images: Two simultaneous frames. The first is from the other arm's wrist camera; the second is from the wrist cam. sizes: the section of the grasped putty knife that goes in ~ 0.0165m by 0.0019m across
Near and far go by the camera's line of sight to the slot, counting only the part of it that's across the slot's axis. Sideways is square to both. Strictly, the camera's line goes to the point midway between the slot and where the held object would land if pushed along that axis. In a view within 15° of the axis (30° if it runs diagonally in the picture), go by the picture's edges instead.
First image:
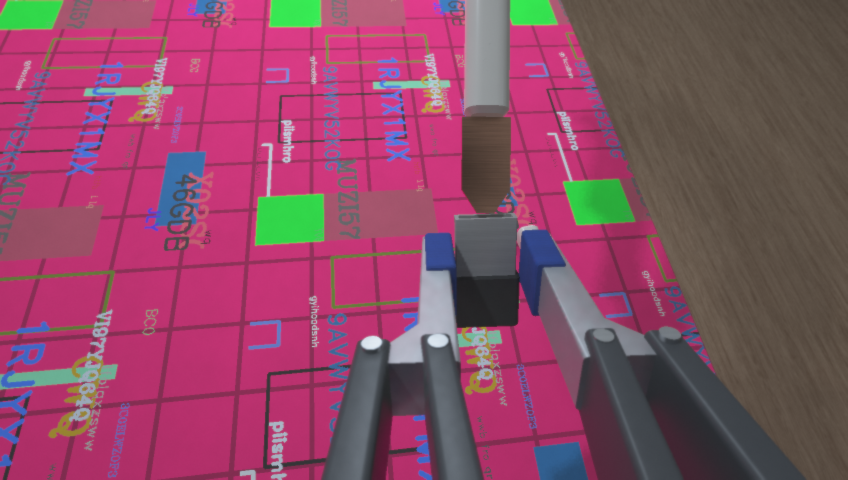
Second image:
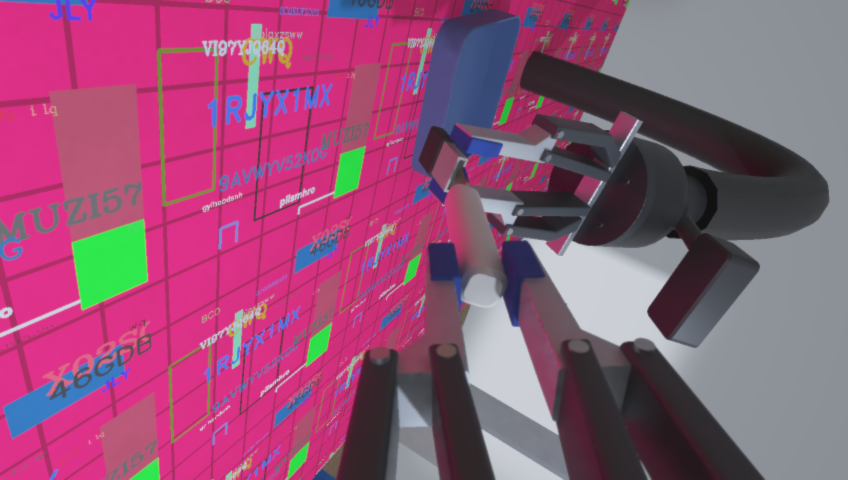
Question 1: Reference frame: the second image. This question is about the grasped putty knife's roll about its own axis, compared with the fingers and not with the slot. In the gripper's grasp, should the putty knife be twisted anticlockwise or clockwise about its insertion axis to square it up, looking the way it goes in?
Anticlockwise

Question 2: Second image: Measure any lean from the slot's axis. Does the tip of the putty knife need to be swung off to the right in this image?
No.

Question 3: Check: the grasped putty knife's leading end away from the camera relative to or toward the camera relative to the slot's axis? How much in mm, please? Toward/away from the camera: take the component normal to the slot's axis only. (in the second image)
0 mm

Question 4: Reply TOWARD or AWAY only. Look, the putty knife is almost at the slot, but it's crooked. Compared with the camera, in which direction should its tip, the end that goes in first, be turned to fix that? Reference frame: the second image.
TOWARD

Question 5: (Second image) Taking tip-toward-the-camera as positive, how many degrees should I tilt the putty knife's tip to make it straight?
19 degrees
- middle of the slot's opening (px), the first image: x=485, y=216
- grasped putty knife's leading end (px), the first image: x=485, y=213
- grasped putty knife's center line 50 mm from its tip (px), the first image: x=486, y=66
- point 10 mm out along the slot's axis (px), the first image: x=485, y=187
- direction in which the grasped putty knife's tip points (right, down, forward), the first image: [-0.01, 1.00, -0.03]
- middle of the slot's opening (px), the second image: x=455, y=175
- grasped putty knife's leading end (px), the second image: x=456, y=176
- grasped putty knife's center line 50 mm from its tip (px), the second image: x=464, y=213
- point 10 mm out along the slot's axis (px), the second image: x=463, y=184
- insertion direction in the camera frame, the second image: [-0.32, -0.56, 0.77]
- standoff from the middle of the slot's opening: 1 mm
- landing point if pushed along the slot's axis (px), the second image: x=455, y=175
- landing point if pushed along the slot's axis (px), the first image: x=485, y=216

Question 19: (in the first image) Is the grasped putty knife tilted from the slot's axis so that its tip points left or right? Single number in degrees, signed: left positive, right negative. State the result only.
0

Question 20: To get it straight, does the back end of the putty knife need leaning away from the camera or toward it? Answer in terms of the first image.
Toward the camera

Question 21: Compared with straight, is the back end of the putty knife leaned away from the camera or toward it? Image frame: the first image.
Away from the camera

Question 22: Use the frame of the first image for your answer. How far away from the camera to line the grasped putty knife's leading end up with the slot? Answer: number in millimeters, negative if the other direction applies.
0
